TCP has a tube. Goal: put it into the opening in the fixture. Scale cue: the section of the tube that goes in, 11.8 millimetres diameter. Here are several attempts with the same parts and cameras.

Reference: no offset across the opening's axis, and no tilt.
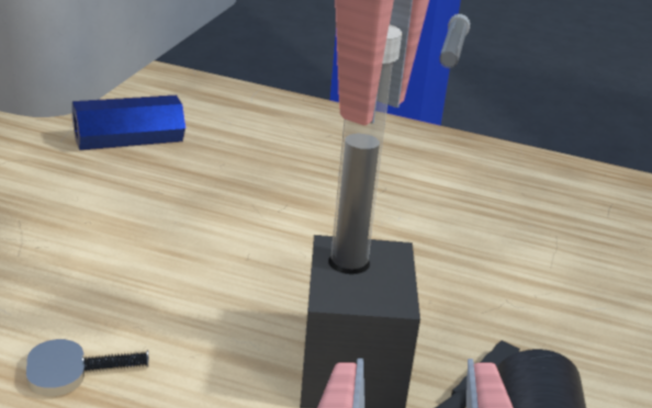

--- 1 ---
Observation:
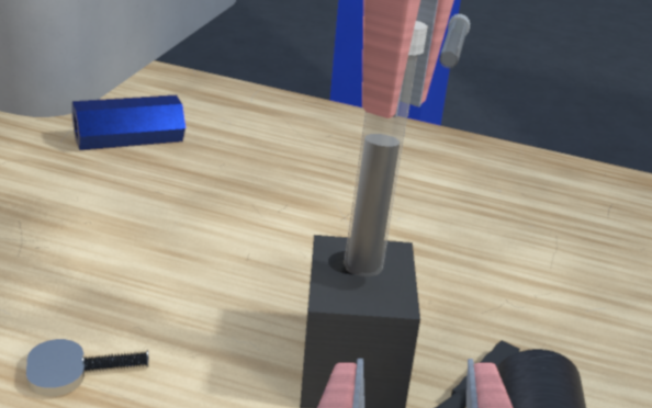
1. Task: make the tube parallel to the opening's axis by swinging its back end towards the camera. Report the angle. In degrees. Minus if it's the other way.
6
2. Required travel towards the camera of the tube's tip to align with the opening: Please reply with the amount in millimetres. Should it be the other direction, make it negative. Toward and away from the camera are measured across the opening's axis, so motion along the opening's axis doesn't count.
-10.1
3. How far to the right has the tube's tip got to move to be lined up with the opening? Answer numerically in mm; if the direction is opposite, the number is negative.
-4.4
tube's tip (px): x=363, y=268
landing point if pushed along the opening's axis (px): x=361, y=282

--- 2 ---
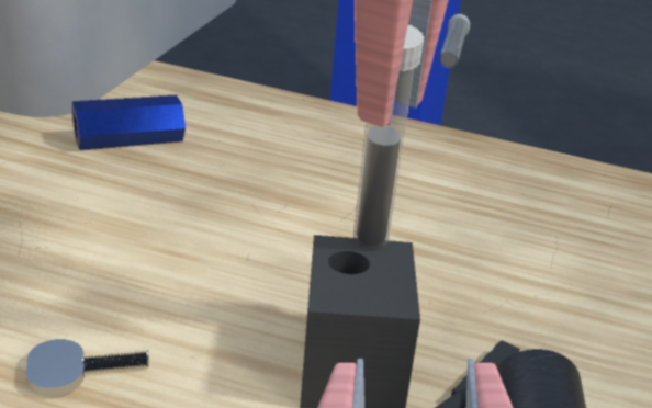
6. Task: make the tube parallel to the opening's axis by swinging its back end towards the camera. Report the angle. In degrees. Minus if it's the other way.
-10
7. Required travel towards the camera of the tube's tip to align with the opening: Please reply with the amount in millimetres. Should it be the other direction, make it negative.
13.8
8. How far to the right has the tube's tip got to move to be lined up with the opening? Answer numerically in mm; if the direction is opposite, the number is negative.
-6.0
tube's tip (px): x=370, y=238
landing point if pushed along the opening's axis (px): x=370, y=241
